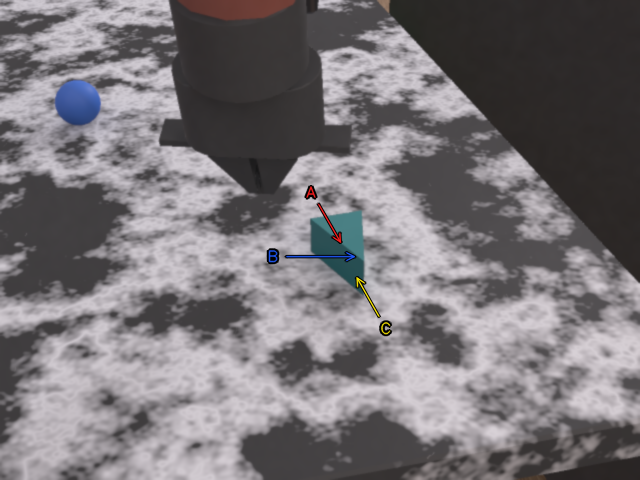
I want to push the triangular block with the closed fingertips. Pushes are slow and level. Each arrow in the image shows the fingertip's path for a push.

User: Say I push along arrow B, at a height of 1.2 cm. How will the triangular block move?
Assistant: It slides, and turns counterclockwise by about 40° (seen from above).

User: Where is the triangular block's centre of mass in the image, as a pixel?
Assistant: (345, 246)
